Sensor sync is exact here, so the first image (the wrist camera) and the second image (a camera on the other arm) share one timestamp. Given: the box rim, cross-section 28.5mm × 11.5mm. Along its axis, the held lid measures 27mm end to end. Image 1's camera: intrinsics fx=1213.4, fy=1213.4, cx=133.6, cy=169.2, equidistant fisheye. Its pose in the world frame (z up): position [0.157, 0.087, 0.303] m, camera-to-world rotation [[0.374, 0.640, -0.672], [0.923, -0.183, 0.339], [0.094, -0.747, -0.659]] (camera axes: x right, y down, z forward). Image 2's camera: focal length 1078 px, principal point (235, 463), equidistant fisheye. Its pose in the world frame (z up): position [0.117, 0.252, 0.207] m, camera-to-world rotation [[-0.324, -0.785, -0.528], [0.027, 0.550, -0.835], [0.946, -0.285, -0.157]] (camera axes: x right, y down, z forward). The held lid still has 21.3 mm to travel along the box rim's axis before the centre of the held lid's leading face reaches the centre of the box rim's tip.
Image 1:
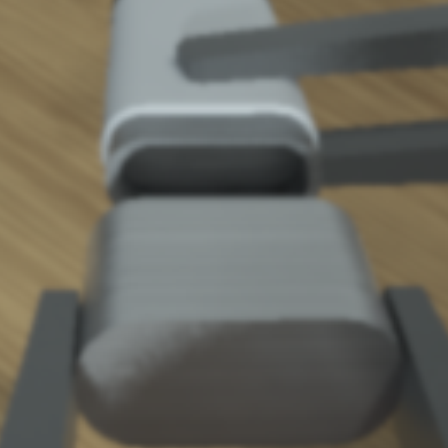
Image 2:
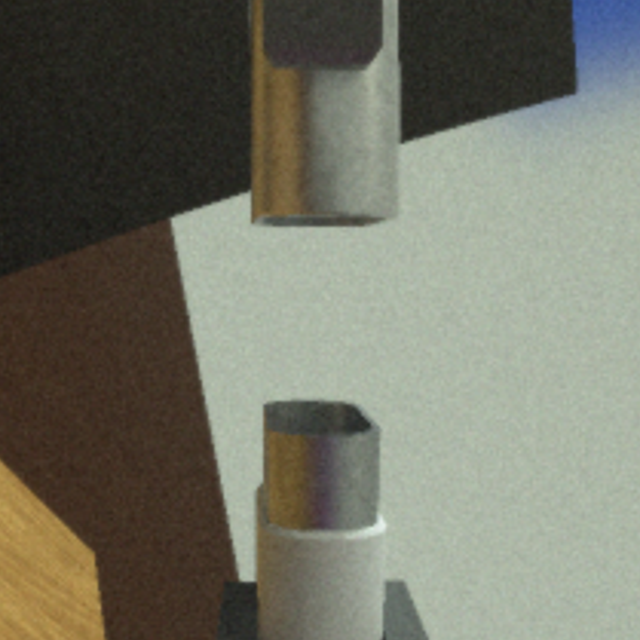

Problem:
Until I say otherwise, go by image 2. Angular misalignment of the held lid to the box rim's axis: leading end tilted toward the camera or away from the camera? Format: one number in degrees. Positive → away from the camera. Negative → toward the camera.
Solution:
0

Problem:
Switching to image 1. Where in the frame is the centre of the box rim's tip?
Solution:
(214, 180)

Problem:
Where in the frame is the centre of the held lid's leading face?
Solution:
(224, 255)

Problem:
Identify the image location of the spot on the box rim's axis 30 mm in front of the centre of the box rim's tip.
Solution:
(228, 291)

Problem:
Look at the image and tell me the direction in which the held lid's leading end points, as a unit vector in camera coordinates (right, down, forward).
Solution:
[0.01, -0.40, 0.92]

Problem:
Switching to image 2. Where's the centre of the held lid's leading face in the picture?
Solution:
(319, 221)

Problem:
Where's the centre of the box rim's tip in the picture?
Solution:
(318, 416)

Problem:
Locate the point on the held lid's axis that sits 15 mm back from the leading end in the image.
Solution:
(319, 86)

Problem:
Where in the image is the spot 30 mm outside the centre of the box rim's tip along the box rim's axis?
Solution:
(319, 142)

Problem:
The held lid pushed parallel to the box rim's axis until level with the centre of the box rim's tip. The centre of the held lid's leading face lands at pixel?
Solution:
(318, 416)

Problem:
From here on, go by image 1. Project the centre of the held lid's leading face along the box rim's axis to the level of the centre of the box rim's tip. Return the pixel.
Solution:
(214, 180)
